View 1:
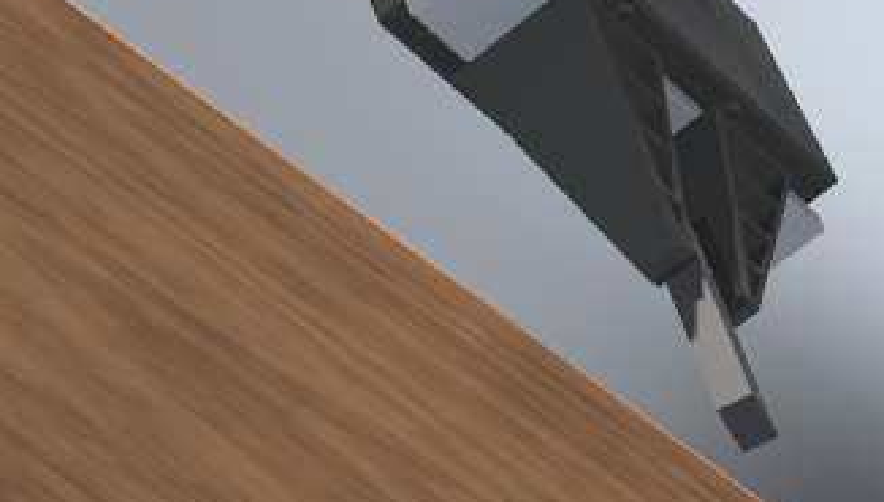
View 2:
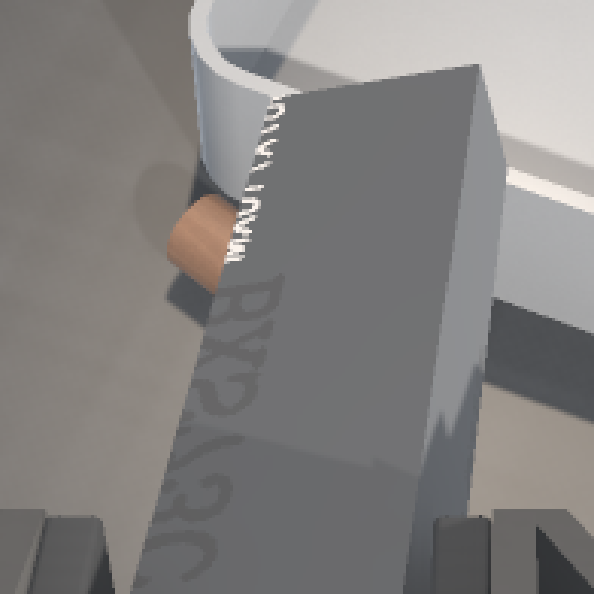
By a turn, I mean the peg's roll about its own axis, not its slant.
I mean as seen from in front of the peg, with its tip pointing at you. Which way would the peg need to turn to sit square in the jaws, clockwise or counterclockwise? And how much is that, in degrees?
counterclockwise, 12.9°
